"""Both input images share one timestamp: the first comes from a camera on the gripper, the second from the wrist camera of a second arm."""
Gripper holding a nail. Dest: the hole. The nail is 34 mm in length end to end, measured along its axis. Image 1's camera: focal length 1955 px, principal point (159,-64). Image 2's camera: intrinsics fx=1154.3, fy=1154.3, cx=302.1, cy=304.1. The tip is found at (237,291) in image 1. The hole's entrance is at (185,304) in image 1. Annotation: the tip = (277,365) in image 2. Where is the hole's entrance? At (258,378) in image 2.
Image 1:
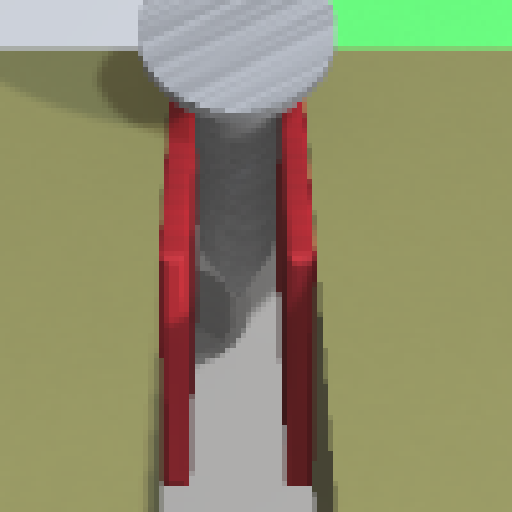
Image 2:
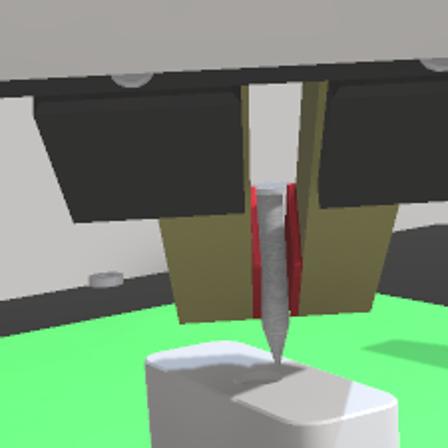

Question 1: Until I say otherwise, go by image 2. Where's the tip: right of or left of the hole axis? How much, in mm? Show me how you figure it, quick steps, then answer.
Tip at (277,365), hole at (258,378)
Gap along the axis ≈ 2.3 mm
Pushed straight in, it lands at (278,377)
Its miss has a component of 20.1 px right
Scale that way ≈ 5.29 px/mm
Offset = 20.1 / 5.29 = 3.8 mm
Answer: right, 3.8 mm

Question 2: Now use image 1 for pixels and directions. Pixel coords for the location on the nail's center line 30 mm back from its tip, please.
(236,63)

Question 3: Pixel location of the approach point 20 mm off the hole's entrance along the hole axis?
(178,166)

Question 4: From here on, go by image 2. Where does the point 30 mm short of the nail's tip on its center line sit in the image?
(268,206)

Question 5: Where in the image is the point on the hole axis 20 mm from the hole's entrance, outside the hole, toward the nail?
(252,274)

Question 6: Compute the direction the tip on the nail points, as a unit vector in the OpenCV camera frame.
[0.05, 0.98, 0.21]

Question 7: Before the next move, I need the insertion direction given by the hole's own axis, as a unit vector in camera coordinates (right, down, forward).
[0.05, 0.98, 0.21]

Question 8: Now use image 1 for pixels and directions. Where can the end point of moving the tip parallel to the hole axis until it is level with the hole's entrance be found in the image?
(237,305)

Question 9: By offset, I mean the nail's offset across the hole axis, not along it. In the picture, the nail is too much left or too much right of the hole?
Too much right

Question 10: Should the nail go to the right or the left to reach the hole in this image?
The left
